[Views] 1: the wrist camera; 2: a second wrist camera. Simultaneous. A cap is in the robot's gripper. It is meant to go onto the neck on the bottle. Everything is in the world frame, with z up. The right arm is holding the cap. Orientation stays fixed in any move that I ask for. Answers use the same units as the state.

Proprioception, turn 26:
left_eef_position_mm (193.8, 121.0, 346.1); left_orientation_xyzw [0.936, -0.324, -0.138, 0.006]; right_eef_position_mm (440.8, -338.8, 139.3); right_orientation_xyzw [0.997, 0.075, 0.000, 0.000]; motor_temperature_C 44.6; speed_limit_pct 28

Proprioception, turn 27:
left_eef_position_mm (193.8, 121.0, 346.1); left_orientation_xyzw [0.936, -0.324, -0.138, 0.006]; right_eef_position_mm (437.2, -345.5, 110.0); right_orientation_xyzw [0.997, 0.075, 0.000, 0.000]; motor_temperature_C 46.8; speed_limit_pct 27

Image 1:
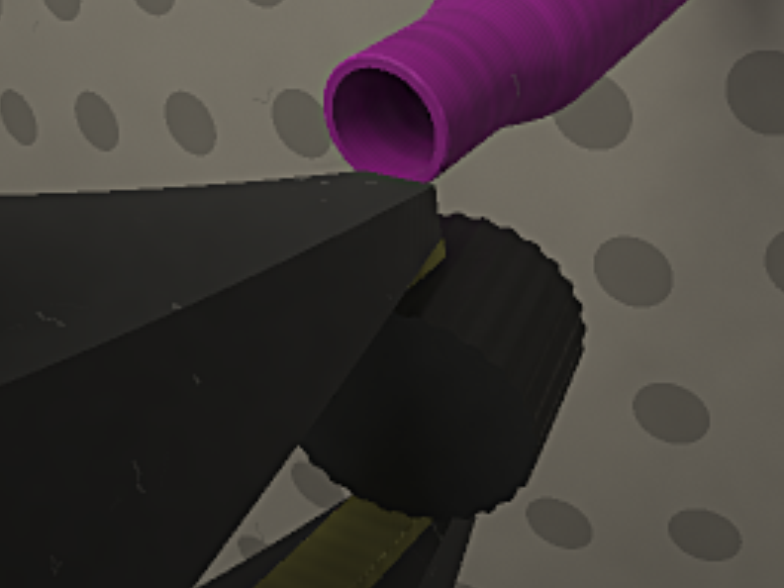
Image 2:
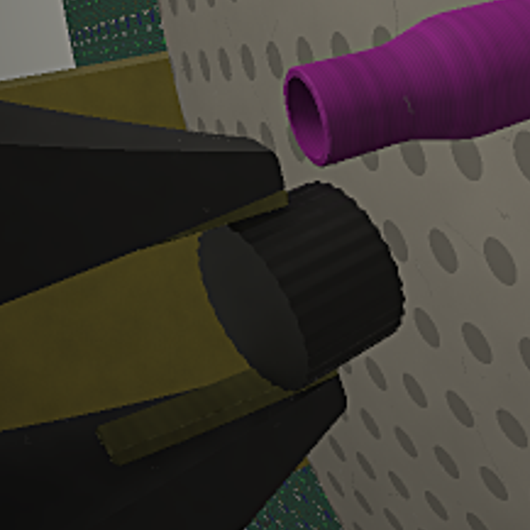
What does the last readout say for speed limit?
27%

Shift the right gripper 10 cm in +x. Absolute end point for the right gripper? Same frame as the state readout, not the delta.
(537.2, -345.5, 110.0)

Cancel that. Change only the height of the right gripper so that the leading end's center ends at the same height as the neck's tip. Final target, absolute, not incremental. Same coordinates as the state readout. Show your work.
Now at (437.2, -345.5, 110.0)
Move by (0.0, 0.0, -2.0)
x: 437.2 + 0.0 = 437.2
y: -345.5 + 0.0 = -345.5
z: 110.0 - 2.0 = 108.0
Answer: (437.2, -345.5, 108.0)
